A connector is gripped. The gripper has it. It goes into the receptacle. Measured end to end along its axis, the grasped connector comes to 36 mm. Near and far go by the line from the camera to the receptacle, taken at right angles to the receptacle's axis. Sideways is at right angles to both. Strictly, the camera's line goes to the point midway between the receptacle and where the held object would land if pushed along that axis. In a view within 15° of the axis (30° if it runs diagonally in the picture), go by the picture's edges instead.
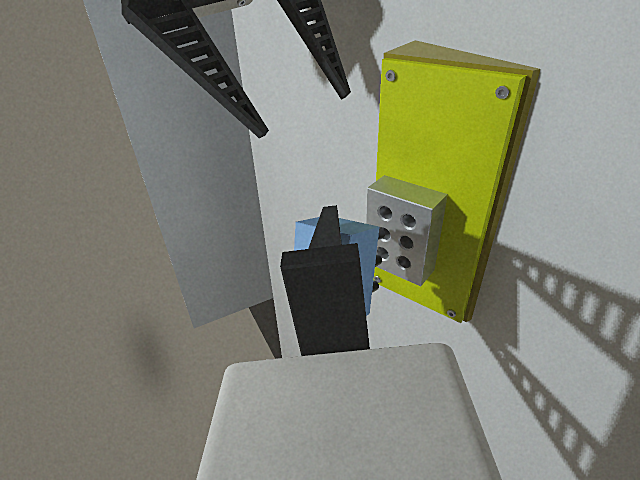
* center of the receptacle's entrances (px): (394, 238)
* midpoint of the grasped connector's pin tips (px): (365, 256)
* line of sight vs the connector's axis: 32.4°
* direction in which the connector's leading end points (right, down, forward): [0.58, -0.16, 0.80]
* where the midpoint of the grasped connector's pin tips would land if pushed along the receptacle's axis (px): (387, 235)

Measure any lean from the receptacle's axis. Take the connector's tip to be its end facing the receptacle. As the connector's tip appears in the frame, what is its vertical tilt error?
Tip tilted down

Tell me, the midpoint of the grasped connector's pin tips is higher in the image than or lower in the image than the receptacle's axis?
higher

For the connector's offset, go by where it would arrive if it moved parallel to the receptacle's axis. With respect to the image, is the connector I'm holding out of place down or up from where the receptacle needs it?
up

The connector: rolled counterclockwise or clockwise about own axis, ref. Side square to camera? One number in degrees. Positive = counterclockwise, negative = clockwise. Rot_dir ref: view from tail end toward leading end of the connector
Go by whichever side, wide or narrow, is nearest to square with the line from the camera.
-32.9

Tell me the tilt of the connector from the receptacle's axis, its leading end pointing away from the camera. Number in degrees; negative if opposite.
18.0

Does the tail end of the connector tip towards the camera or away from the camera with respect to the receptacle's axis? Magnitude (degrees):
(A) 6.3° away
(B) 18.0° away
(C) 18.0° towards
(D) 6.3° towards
C

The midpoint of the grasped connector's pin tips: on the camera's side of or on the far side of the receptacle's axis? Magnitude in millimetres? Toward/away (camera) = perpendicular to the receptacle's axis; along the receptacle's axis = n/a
far side, 1.9 mm

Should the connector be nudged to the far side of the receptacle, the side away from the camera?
No

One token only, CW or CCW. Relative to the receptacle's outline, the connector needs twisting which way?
CW

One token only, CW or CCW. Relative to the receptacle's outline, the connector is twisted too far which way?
CCW
